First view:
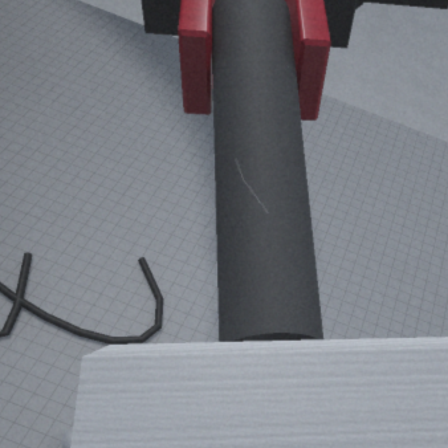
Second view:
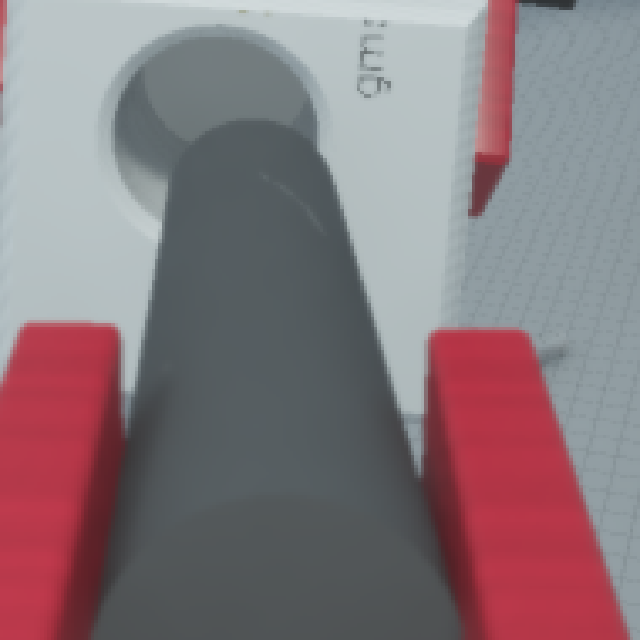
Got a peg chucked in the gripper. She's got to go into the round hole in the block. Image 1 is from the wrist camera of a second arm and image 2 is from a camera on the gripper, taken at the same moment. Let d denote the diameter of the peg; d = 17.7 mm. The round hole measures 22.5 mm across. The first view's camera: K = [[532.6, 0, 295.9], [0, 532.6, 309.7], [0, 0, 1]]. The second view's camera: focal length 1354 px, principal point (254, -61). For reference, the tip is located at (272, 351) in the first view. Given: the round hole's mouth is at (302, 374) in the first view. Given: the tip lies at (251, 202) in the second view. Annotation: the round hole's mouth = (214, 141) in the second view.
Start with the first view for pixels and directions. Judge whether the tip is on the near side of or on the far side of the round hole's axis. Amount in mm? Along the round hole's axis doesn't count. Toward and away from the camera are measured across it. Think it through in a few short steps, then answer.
The first view: tip at (272, 351), round hole at (302, 374)
The second view: tip at (251, 202), round hole at (214, 141)
Let g be the gap along the axis, d the offset away from the first view's camera, and s the offset to the right in the first view
s ≈ -4.7 mm
In the first view it looks 4.2 mm out along the axis: 0.95 g - 0.31 d - 0.01 s = 4.2
In the second view it looks 5.5 mm out along the axis: 0.28 g + 0.96 d + 0.04 s = 5.5
Solving: g = 5.8 mm, d = 4.2 mm
=> far side, 4.2 mm

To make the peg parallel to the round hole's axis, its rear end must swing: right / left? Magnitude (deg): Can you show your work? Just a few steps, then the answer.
Tip at (272, 351)
50 mm back along its center line: (257, 117)
If it were straight, that would be at (265, 124)
The difference has a component of 7.5 px left
At about 4.87 px/mm, that's 7.5 / 4.87 = 1.5 mm
Its rear end leans asin(1.5 / 50) = 2° that way, so its tip points right
=> right, 2°

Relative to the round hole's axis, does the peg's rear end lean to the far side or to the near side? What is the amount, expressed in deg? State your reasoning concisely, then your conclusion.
Tip at (272, 351)
50 mm back along its center line: (257, 117)
If it were straight, that would be at (265, 124)
The difference has a component of 7.7 px to the near side
At about 3.62 px/mm, that's 7.7 / 3.62 = 2.1 mm
Its rear end leans asin(2.1 / 50) = 2° that way, so its tip points to the far side
=> near side, 2°

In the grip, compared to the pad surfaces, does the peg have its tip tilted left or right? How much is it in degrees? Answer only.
right, 2°

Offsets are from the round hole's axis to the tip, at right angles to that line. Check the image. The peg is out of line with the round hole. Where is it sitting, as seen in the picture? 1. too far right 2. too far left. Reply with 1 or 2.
2
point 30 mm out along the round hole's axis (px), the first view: (293, 215)
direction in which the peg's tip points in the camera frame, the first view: [0.08, 0.92, -0.38]
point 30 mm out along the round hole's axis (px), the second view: (197, 238)
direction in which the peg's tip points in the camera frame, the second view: [-0.02, -0.09, 1.00]
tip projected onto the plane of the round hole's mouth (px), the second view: (253, 185)
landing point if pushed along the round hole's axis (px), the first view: (273, 383)
